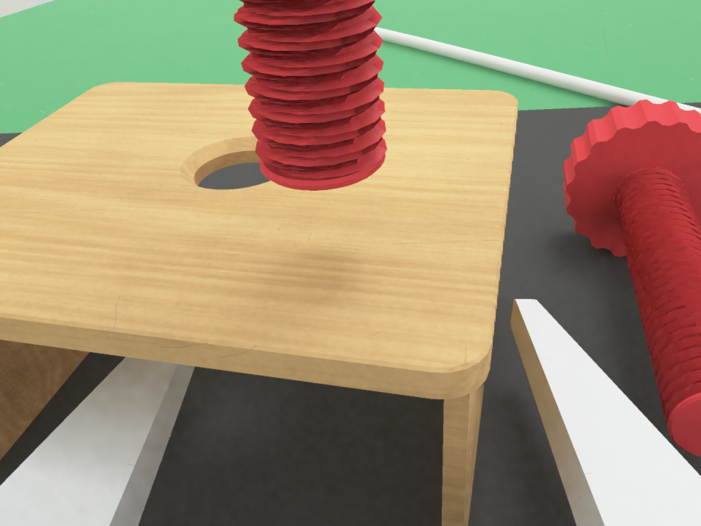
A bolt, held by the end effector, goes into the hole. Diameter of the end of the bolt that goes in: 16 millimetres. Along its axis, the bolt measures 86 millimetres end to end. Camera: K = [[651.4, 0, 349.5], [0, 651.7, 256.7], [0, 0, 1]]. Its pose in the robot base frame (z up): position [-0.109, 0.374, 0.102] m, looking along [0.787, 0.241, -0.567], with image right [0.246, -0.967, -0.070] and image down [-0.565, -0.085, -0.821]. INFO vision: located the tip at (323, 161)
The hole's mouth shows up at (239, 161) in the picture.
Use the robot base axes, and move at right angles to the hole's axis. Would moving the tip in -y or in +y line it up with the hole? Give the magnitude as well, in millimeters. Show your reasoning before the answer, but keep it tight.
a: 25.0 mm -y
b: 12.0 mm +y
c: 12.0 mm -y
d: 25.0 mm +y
Move right ≈ -11.9 mm, along [0.40, -0.92, 0.00]
Move away from the camera ≈ 35.2 mm, along [0.92, 0.40, 0.00]
y: -11.9 × -0.92 + 35.2 × 0.4 = 25.0 mm
Answer: d
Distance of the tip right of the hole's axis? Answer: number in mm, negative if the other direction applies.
11.9
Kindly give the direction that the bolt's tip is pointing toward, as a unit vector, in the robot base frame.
[0.00, 0.00, -1.00]
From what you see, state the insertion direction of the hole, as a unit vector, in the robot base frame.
[0.00, 0.00, -1.00]
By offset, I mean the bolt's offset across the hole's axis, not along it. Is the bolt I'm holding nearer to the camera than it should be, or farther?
It's nearer than it should be.
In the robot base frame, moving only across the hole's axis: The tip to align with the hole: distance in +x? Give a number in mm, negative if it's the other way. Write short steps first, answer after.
Move right ≈ -11.9 mm, along [0.40, -0.92, 0.00]
Move away from the camera ≈ 35.2 mm, along [0.92, 0.40, 0.00]
x: -11.9 × 0.4 + 35.2 × 0.92 = 27.6 mm
Answer: 27.6
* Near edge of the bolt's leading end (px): (331, 189)
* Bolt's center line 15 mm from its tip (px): (310, 38)
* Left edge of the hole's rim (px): (191, 167)
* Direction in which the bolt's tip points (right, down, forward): [0.07, 0.82, 0.57]
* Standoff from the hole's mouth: 14.9 mm
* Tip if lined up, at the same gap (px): (224, 79)
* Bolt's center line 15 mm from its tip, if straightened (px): (310, 38)
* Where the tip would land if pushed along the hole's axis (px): (333, 261)
